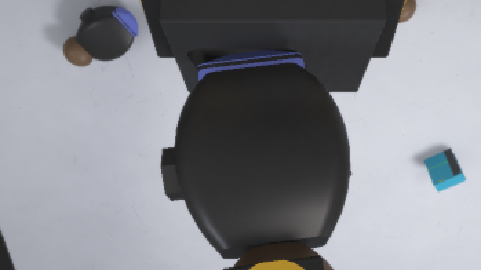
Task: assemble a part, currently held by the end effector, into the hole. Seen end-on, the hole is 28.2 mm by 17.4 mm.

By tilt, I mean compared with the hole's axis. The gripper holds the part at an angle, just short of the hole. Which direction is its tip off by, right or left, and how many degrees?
Left, 7 degrees

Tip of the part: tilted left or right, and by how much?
Left by 7°

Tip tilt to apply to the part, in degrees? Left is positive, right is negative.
-7°

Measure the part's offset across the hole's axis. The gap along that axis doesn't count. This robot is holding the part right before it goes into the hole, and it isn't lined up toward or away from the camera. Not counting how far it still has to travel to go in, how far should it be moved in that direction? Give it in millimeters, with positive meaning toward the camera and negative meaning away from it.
-5.9 mm

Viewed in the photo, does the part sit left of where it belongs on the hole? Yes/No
No

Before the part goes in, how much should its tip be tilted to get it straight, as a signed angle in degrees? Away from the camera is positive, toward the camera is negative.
-4°
